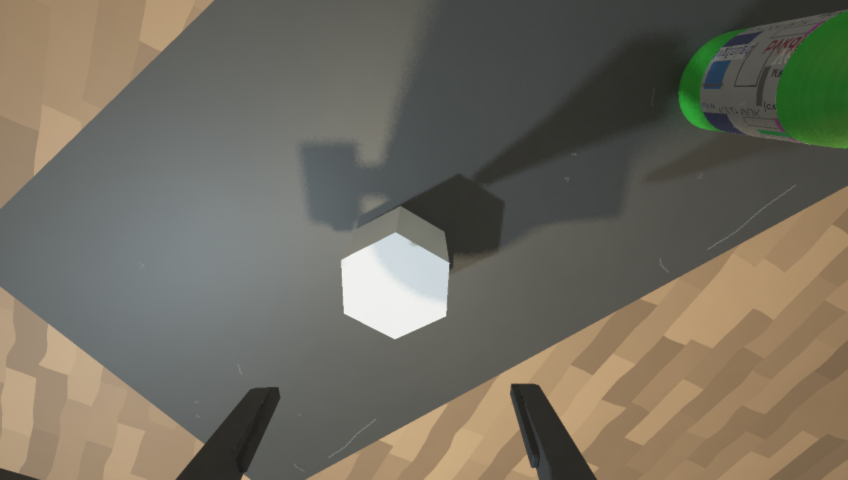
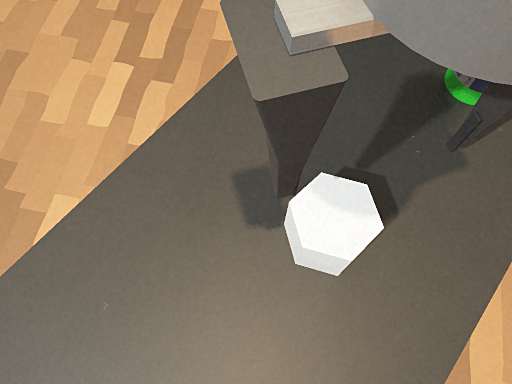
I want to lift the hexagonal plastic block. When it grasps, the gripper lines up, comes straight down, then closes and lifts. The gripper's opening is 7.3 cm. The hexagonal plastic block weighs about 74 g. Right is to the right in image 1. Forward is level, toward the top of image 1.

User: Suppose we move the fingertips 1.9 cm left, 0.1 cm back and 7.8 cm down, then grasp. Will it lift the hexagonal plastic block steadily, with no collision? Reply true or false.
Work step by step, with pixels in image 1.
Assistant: Open fingertips: (296, 279) and (438, 277)
Their height above the table: 2.3 cm
Way in: a finger hits the hexagonal plastic block at (441, 290).
Answer: false

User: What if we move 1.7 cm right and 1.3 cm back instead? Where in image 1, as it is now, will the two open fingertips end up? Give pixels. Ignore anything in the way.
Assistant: (336, 422) and (557, 418)

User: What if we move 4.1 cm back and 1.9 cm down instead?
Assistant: (310, 434) and (491, 431)

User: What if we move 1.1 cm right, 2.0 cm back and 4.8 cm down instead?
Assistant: (347, 346) and (507, 344)

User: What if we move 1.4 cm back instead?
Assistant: (286, 424) and (506, 420)
